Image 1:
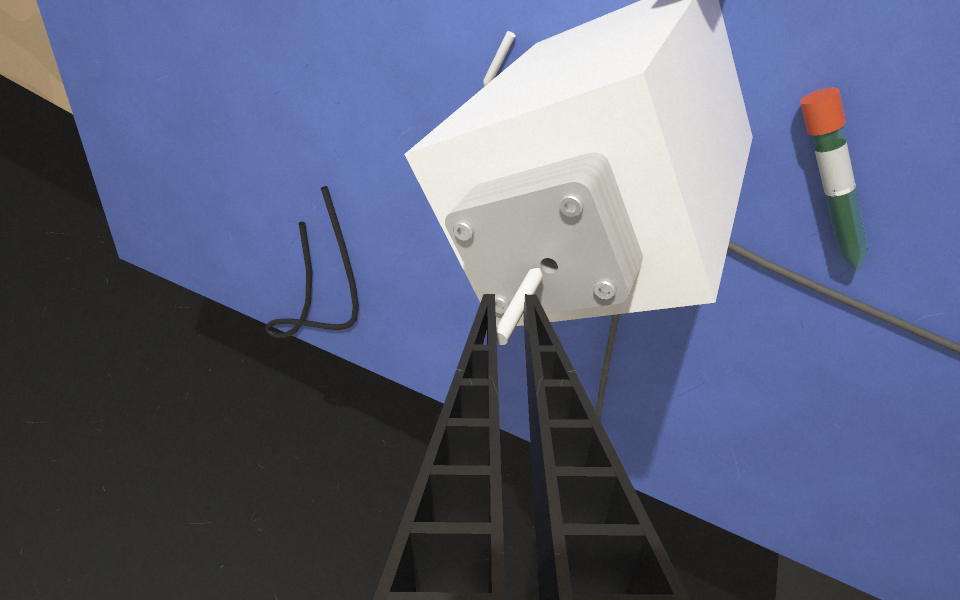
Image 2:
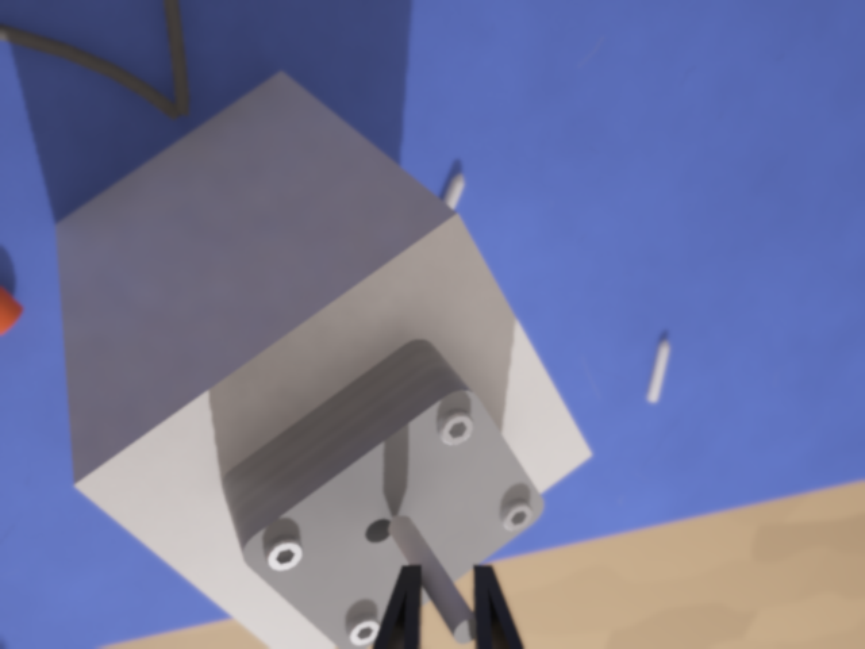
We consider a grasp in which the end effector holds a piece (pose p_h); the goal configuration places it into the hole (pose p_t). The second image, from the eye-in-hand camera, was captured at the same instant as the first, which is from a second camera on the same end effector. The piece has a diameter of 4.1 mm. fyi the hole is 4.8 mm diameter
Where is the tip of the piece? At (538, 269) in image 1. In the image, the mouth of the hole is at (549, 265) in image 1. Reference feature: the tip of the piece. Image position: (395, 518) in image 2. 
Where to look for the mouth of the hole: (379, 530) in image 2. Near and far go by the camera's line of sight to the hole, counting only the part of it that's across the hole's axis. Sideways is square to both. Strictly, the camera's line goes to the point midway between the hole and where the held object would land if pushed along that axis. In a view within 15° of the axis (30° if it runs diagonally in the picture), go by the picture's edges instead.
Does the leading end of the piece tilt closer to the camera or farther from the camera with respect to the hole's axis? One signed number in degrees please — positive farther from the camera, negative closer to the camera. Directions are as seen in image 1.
-5

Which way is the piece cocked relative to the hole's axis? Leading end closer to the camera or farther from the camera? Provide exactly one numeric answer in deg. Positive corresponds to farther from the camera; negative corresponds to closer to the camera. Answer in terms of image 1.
-5

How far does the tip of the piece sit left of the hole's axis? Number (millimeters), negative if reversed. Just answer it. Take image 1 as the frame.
1.9

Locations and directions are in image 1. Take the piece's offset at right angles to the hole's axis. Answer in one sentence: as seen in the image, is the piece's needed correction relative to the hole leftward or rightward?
Its needed correction is rightward.

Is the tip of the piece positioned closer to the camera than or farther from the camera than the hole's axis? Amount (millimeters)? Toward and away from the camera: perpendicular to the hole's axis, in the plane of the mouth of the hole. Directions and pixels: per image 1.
2.7 mm farther

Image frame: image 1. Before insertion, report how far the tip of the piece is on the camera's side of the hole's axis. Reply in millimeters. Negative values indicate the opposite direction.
-2.7
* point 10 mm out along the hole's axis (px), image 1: (536, 287)
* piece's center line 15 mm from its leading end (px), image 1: (518, 305)
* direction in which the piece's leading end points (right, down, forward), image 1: [0.41, -0.64, 0.65]
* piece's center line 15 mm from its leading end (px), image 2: (431, 575)
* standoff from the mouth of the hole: 0.2 mm
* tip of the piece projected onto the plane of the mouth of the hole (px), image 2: (394, 517)
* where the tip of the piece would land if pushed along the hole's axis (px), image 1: (538, 268)

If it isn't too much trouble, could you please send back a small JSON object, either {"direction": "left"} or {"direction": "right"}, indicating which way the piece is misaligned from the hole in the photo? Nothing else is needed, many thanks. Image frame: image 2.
{"direction": "right"}

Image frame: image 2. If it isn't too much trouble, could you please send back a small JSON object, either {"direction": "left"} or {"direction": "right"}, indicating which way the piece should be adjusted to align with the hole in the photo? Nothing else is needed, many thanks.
{"direction": "left"}
